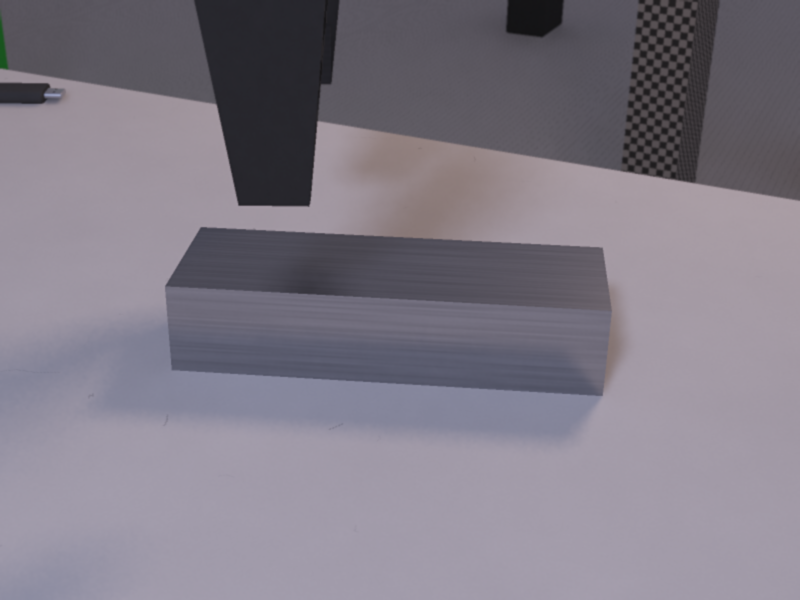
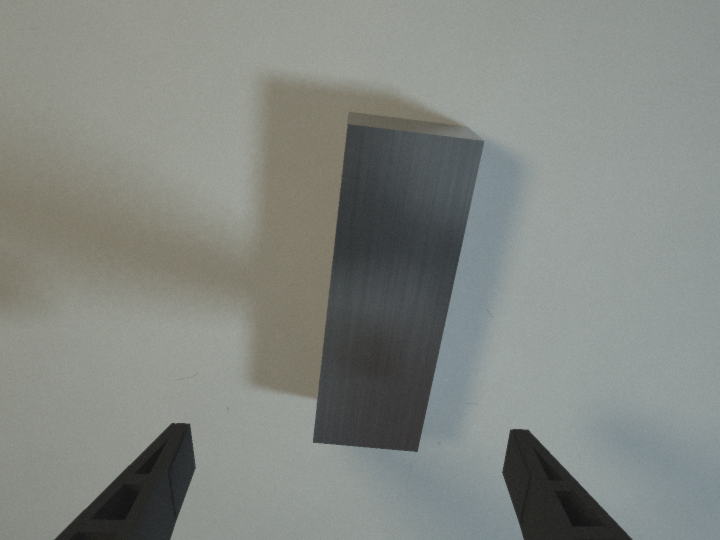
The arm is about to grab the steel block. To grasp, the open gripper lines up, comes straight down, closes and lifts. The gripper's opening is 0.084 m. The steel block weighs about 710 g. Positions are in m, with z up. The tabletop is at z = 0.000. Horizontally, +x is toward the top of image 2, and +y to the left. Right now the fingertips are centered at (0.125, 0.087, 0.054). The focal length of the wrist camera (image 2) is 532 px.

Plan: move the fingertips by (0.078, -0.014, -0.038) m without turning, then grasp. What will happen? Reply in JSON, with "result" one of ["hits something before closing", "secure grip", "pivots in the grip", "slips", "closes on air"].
{"result": "pivots in the grip"}
